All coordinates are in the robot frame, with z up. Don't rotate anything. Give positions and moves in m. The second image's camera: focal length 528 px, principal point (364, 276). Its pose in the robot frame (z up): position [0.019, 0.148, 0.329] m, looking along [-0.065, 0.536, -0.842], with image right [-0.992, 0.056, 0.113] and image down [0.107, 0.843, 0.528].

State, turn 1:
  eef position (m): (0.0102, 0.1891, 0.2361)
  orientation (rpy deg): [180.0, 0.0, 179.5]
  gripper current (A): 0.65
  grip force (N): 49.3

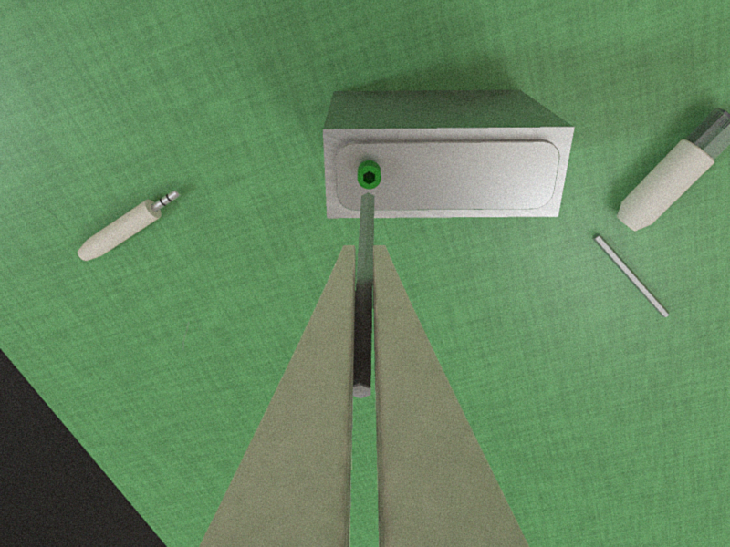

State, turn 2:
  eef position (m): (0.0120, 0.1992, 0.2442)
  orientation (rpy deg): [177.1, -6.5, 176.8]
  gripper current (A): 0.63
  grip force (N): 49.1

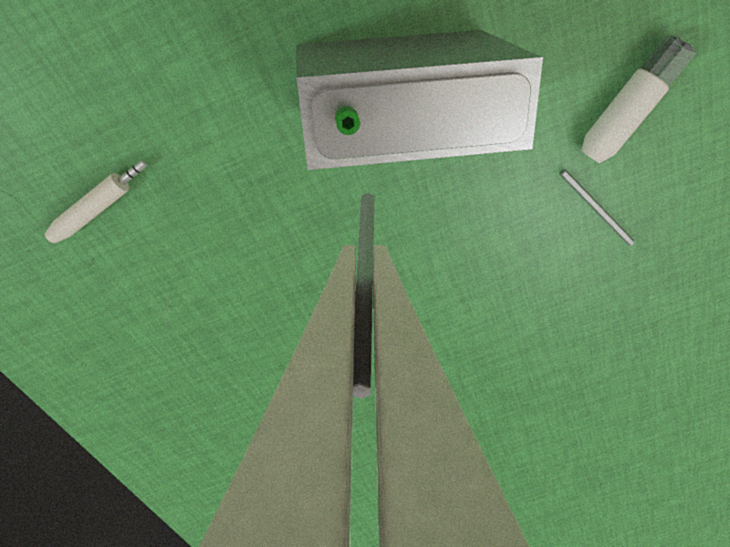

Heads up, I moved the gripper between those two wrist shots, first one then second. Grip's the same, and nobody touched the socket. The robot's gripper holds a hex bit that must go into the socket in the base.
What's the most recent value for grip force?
49.1 N
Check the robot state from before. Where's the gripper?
(0.0120, 0.1992, 0.2442)
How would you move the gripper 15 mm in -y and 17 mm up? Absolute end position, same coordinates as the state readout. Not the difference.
(0.0120, 0.1842, 0.2612)
